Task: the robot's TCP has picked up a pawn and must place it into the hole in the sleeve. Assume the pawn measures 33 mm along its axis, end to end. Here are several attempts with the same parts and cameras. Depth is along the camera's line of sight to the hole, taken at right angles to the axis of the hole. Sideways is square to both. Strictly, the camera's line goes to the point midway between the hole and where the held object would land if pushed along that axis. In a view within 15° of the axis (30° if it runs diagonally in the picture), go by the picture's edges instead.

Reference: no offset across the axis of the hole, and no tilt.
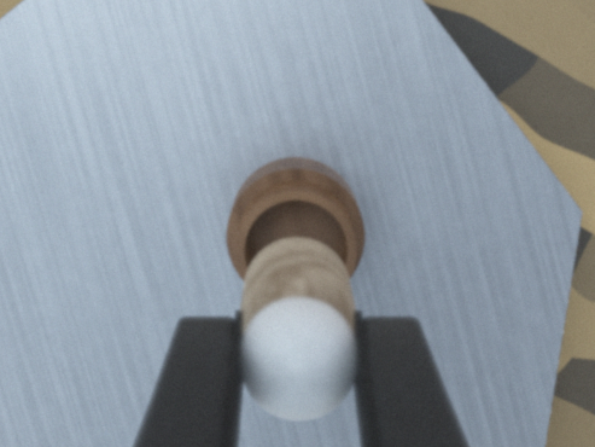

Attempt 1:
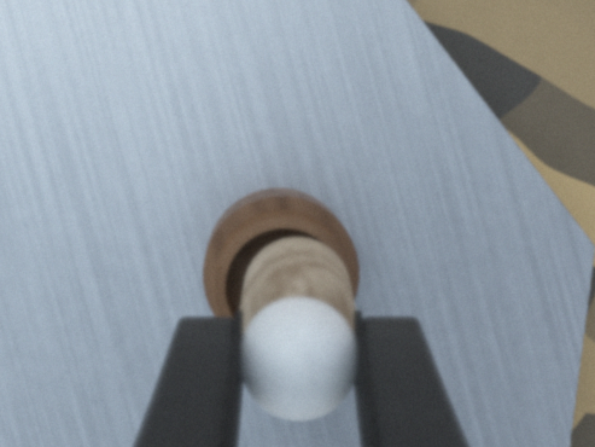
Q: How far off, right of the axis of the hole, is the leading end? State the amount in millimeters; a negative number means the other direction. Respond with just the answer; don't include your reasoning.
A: 2

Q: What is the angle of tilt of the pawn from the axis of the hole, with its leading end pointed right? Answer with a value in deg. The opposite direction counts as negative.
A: 3

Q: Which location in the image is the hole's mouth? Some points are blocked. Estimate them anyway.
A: [284, 287]

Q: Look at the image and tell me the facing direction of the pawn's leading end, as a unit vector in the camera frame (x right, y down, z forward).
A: [0.00, -0.10, 1.00]

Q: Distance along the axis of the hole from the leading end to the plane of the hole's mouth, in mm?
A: Hard to tell when looking along the axis: roughly 0 to 8 mm. A look from the side would settle it.

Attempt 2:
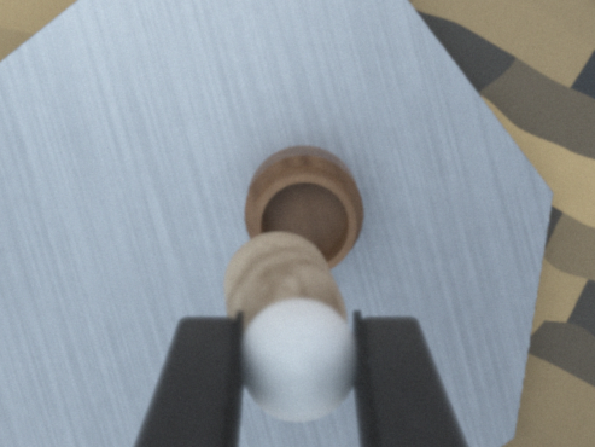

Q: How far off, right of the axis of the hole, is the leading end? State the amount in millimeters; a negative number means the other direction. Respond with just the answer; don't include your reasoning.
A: -4

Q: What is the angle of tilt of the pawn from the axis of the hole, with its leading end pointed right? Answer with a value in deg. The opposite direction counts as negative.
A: -6

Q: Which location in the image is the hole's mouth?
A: [304, 225]

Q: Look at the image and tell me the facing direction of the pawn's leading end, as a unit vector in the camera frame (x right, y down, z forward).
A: [-0.10, -0.13, 0.99]

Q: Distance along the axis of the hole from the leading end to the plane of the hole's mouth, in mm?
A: Hard to tell when looking along the axis: roughly 37 to 56 mm. A look from the side would settle it.

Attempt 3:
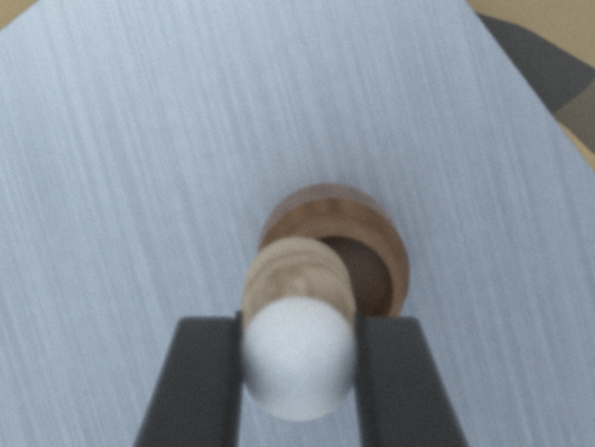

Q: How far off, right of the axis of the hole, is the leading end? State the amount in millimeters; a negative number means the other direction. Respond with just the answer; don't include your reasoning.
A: -5

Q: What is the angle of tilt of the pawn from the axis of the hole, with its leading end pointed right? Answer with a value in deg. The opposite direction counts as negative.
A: 0

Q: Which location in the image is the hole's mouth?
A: [335, 292]

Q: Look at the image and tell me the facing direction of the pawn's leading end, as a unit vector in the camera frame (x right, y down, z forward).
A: [0.00, -0.10, 1.00]

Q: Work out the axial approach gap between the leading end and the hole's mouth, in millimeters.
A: 3

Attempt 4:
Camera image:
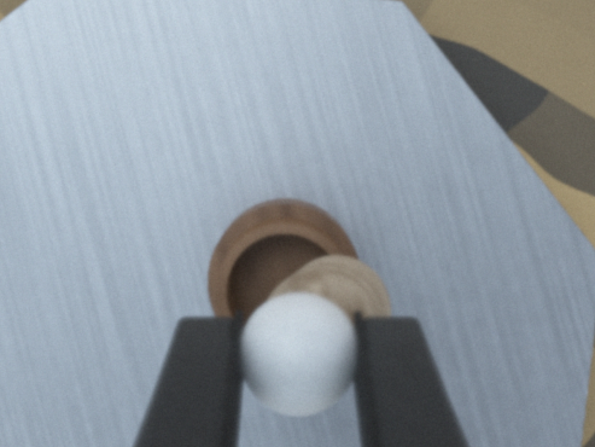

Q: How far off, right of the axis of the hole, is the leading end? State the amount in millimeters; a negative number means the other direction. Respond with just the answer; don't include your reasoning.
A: 7

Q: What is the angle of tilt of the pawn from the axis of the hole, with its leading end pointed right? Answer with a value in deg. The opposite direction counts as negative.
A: 12

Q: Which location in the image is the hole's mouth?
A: [284, 291]

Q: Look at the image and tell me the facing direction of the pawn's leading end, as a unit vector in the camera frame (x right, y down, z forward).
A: [0.21, 0.02, 0.98]

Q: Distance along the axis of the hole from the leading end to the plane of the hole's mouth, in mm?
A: Hard to tell when looking along the axis: roughly 0 to 10 mm. A look from the side would settle it.

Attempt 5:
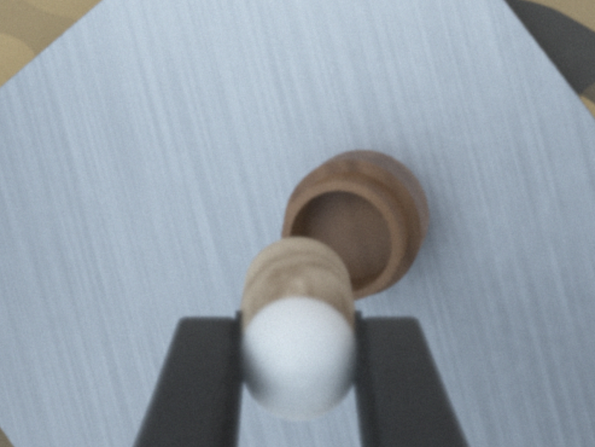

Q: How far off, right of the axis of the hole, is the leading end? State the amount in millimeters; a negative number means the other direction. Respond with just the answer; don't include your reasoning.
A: -2

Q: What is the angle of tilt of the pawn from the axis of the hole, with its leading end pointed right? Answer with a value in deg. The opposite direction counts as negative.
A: -14

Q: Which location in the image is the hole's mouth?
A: [340, 241]

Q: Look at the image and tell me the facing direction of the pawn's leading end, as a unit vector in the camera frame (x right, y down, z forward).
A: [0.00, -0.10, 1.00]

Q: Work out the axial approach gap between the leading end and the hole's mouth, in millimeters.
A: 21

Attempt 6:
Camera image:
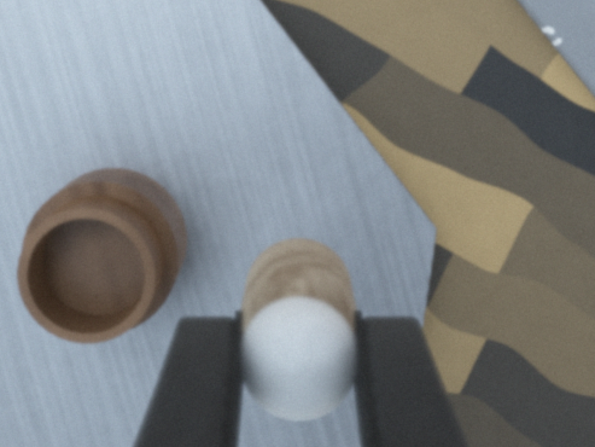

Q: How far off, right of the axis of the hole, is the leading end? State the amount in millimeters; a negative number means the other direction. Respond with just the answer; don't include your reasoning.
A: 28

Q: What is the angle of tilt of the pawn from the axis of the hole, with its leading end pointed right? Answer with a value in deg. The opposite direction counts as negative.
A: 0

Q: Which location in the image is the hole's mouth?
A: [86, 276]

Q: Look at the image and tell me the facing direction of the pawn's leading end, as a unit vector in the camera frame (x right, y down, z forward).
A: [0.01, -0.09, 1.00]

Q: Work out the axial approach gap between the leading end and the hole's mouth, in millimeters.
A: 2

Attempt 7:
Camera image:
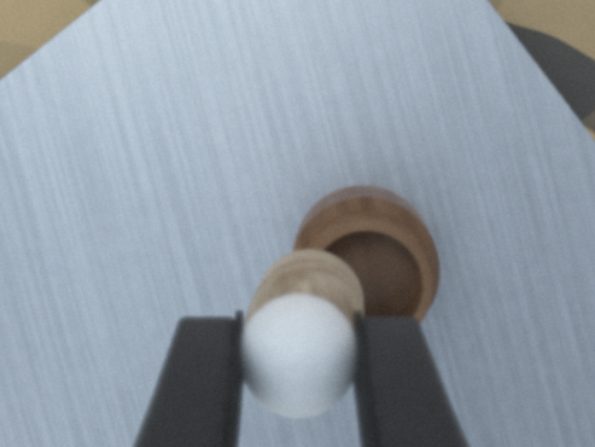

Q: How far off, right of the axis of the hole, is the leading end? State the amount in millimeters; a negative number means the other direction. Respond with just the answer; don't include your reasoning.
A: -8

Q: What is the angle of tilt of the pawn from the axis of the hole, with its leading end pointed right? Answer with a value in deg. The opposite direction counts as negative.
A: 1

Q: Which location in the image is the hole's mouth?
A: [366, 286]

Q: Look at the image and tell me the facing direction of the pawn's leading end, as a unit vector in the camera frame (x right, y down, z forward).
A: [0.07, -0.02, 1.00]

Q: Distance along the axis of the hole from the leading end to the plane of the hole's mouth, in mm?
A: Hard to tell when looking along the axis: roughly 1 to 16 mm. A look from the side would settle it.
